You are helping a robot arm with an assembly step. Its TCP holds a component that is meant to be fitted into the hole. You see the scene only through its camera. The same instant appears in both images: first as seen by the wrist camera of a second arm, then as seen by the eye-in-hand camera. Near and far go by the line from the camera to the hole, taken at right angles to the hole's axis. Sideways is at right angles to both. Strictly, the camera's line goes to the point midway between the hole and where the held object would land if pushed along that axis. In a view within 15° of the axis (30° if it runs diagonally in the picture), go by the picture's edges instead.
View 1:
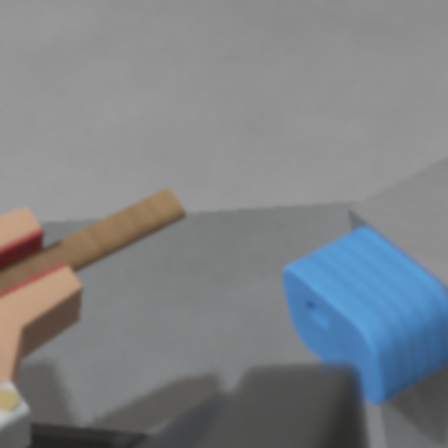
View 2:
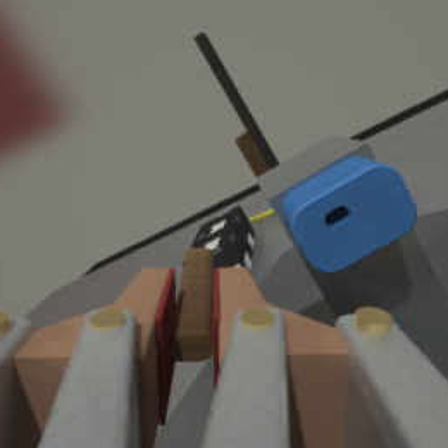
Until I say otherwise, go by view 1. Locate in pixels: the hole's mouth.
(317, 315)
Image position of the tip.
(176, 203)
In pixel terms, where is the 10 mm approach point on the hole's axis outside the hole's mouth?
(278, 337)
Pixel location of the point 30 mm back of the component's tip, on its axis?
(50, 265)
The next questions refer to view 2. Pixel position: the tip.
(199, 256)
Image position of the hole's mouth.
(337, 217)
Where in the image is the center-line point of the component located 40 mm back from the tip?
(192, 338)
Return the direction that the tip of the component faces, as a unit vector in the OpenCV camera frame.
[-0.03, -0.18, 0.98]
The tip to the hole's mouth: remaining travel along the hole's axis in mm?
8.5 mm
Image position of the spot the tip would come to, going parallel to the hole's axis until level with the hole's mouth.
(200, 246)
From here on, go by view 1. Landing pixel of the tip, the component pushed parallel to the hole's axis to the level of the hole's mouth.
(209, 186)
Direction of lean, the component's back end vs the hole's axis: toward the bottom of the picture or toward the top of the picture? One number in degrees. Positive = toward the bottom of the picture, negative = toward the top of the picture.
+1
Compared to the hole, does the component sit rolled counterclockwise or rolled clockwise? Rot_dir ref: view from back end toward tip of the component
Clockwise
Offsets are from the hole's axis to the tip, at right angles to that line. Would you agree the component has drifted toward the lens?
No
